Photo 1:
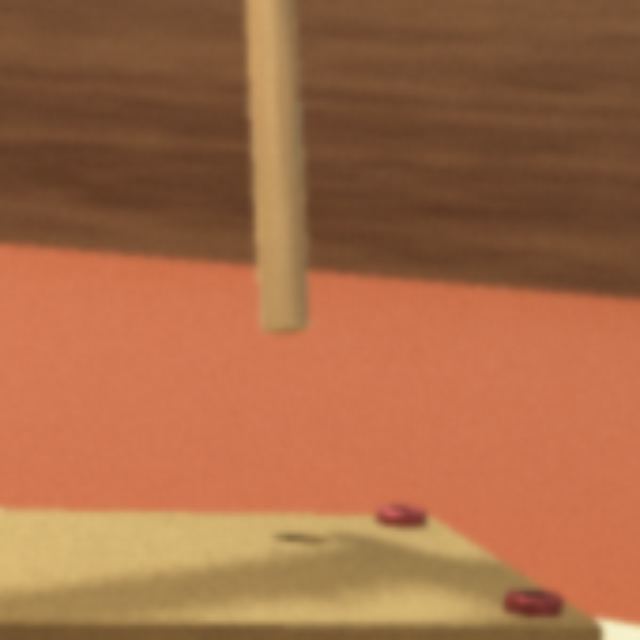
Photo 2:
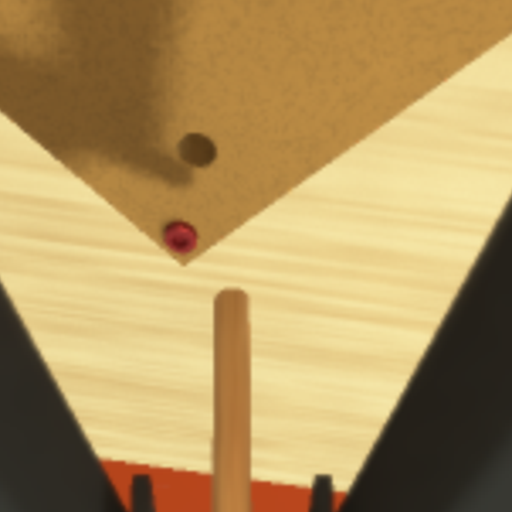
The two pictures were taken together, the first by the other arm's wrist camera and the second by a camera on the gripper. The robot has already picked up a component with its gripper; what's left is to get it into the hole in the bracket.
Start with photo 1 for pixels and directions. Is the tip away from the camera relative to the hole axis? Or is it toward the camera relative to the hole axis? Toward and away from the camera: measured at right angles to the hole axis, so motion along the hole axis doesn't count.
away
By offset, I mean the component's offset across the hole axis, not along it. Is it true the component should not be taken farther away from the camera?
Yes
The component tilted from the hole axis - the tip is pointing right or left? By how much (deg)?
6° right
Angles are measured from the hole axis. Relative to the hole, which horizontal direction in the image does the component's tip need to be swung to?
Left
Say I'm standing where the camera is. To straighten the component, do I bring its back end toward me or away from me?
Toward
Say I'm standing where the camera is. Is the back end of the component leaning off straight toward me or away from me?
Away
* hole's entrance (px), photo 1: (302, 537)
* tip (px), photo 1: (285, 332)
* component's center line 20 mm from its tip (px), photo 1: (277, 155)
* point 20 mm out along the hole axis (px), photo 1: (313, 359)
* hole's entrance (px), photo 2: (196, 151)
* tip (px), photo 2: (231, 298)
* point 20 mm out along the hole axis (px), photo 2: (177, 245)
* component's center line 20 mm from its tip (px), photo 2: (231, 404)
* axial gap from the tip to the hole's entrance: 21.7 mm
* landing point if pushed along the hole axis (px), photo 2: (248, 198)
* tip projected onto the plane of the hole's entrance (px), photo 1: (274, 518)
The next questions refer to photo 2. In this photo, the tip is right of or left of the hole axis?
right
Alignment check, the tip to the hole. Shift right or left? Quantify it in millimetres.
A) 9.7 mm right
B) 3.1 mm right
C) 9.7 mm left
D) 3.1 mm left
C
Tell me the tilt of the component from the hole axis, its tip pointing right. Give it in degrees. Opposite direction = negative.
-8
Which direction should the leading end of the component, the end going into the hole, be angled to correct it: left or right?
right
